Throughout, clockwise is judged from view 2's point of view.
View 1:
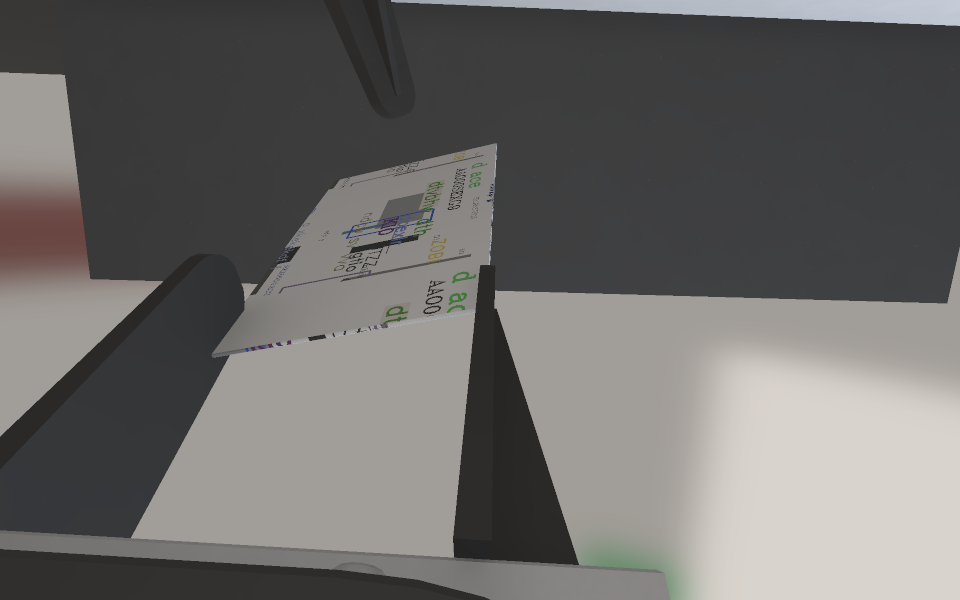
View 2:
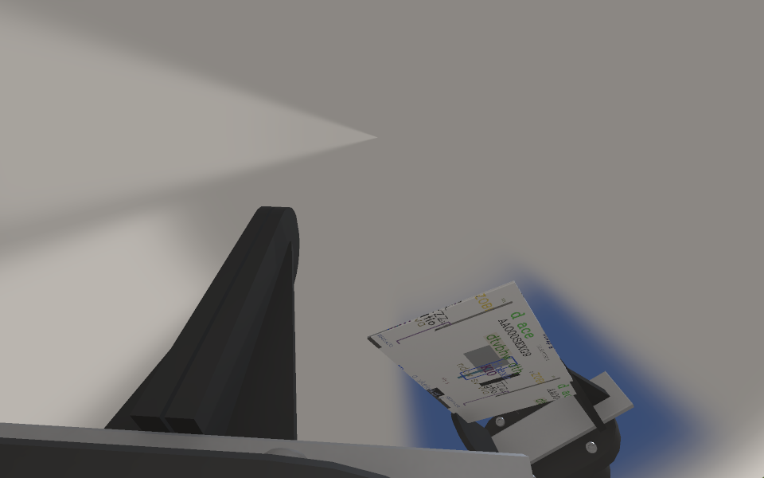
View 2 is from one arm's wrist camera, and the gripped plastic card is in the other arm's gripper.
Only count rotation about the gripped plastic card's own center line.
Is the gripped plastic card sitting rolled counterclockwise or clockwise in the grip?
clockwise
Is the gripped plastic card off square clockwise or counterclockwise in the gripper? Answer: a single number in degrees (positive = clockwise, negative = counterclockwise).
15
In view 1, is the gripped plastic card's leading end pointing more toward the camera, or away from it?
away
